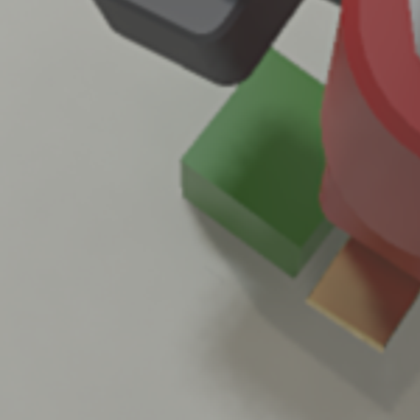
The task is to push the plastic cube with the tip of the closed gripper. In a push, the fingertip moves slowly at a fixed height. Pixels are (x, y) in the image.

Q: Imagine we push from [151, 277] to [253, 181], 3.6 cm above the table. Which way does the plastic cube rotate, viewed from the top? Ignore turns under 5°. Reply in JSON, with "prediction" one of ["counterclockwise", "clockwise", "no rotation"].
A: {"prediction": "no rotation"}
